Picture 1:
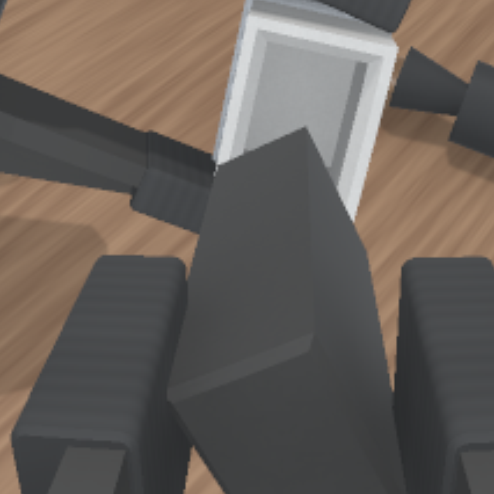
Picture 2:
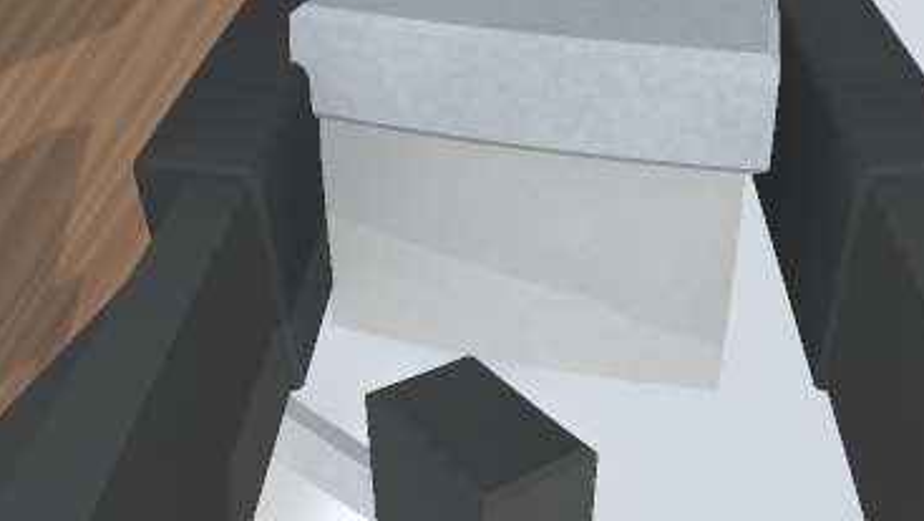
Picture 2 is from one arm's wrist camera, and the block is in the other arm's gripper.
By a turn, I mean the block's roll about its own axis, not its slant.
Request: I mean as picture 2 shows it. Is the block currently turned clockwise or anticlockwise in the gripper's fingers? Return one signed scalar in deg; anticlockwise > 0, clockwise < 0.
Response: -25
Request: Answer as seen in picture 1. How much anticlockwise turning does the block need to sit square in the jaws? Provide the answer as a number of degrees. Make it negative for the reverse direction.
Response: -25
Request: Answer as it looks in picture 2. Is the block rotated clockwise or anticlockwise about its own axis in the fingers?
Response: clockwise
